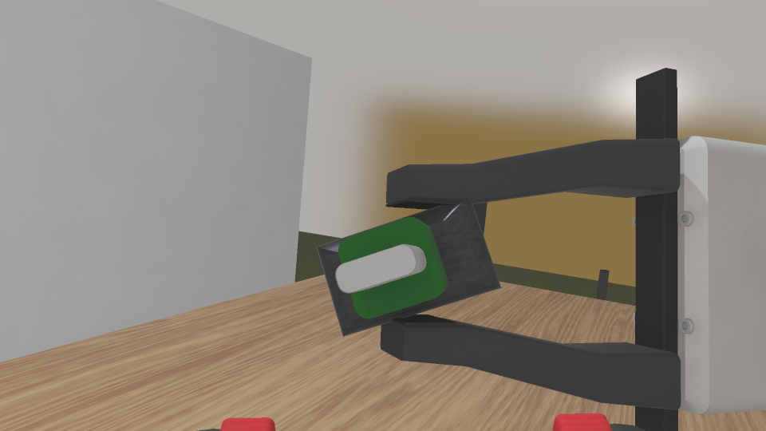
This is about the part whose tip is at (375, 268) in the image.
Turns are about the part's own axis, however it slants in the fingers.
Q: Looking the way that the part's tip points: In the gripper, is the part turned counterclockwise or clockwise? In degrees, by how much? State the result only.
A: 20 deg clockwise
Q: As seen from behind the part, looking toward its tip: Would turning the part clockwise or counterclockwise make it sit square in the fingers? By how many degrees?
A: 20 deg counterclockwise
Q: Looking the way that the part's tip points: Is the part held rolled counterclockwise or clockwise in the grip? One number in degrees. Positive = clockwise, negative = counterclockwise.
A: 20
